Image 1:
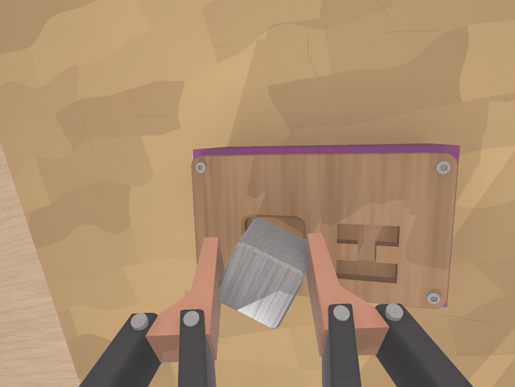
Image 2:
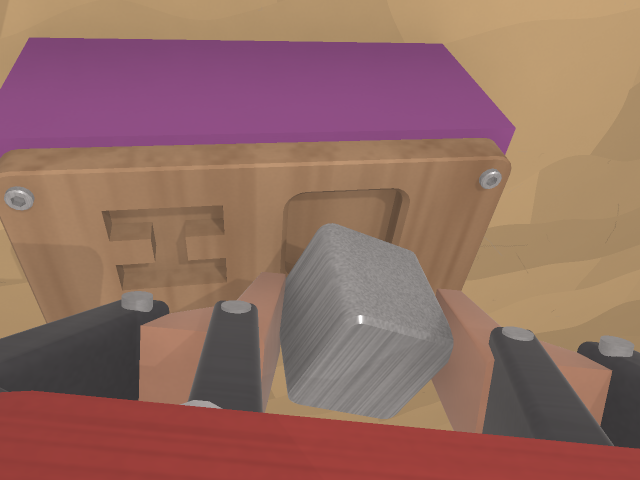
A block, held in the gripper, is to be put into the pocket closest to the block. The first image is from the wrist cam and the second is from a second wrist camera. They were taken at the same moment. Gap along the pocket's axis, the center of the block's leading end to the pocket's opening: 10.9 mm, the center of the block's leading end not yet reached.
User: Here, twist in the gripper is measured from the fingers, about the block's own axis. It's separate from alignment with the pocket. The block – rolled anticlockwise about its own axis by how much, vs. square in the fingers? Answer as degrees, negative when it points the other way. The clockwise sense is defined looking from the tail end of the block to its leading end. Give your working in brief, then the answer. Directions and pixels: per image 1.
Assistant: Across its leading end, its midline runs from (247, 241) to (297, 266)
Square in the fingers, that would run from (245, 251) to (300, 255)
So it's rolled about 25° clockwise
So: -25
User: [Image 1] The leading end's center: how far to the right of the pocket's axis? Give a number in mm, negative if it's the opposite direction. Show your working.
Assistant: Leading end at (272, 253), pocket at (272, 247)
Gap along the axis ≈ 10.9 mm
Pushed straight in, it lands at (277, 245)
Its miss has a component of 4.3 px to the right
Scale that way ≈ 2.18 px/mm
Offset = 4.3 / 2.18 = 2.0 mm
So: +2.0
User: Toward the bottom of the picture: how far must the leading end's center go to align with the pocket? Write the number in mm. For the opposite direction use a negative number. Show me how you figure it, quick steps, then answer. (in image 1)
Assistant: Leading end at (272, 253), pocket at (272, 247)
Gap along the axis ≈ 10.9 mm
Pushed straight in, it lands at (277, 245)
Its miss has a component of 2.5 px toward the top of the picture
Scale that way ≈ 2.13 px/mm
Offset = 2.5 / 2.13 = 1.2 mm
So: +1.2
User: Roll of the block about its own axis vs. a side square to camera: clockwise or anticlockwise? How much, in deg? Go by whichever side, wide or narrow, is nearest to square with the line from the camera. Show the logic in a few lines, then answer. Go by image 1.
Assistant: Across its leading end, its midline runs from (247, 241) to (297, 266)
Square to the camera, that would run from (246, 241) to (298, 265)
So it's rolled about 2° clockwise
So: 2° clockwise
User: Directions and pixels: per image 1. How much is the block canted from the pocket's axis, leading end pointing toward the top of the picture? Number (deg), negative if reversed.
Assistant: +5
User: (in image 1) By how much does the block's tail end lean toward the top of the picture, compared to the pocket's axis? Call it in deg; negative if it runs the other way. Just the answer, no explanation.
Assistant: -5
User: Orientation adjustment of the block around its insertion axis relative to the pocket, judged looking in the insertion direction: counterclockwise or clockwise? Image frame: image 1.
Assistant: counterclockwise
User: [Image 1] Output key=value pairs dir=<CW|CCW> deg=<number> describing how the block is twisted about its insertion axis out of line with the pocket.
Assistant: dir=CW deg=25
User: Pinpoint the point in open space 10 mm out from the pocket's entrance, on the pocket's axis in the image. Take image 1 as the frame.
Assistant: (268, 255)
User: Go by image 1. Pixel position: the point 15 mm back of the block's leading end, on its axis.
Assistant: (264, 270)
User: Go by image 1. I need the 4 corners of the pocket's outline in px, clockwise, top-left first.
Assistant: (243, 216), (303, 219), (302, 278), (245, 273)
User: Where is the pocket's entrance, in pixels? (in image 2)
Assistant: (342, 239)
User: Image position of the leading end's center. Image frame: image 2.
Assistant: (344, 275)
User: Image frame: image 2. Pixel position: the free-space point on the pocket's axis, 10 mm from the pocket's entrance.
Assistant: (352, 269)
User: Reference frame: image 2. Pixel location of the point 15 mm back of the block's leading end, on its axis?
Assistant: (359, 325)
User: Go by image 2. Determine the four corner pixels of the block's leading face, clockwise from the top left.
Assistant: (325, 221), (413, 253), (359, 321), (275, 298)
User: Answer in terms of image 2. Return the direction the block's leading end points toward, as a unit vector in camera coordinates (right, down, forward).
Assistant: [-0.17, -0.62, 0.77]
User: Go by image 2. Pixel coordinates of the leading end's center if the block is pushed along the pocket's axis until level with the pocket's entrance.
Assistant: (334, 243)
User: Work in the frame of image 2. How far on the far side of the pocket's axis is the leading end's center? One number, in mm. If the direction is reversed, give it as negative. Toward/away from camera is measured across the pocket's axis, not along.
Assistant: +0.4
